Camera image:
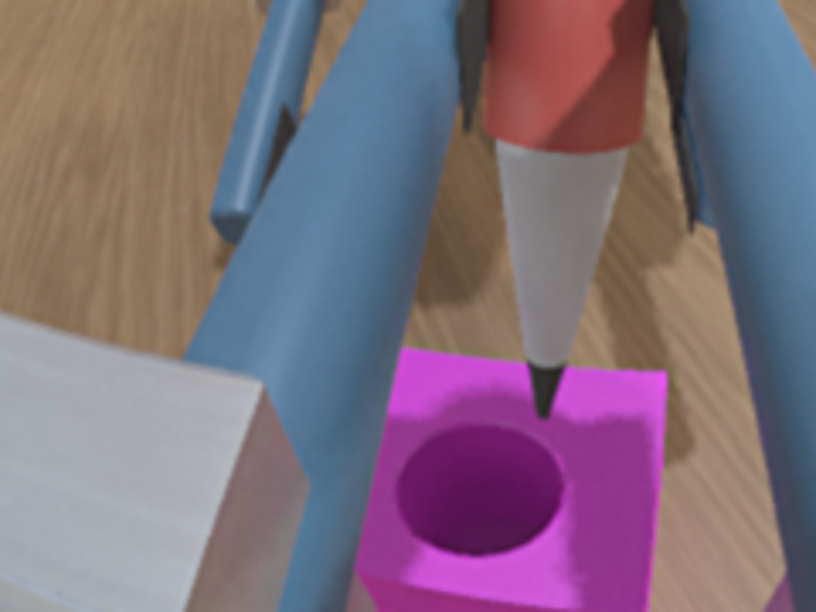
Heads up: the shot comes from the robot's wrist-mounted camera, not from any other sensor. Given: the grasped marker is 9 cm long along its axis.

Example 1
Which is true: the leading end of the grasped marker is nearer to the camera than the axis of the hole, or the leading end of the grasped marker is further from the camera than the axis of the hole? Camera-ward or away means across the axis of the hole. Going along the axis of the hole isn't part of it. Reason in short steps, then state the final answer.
Bottom at (542, 416), hole at (478, 485)
Gap along the axis ≈ 8.8 mm
Pushed straight in, it lands at (547, 448)
Its miss has a component of 25.4 px further from the camera
Scale that way ≈ 5.65 px/mm
Offset = 25.4 / 5.65 = 4.5 mm
Answer: Further
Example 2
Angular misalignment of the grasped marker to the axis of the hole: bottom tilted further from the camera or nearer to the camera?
Nearer
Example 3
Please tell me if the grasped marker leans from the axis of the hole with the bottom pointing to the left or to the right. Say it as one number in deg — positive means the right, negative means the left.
-10
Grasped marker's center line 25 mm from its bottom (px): (553, 261)
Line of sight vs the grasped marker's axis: 51 degrees
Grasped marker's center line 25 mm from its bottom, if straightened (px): (526, 295)
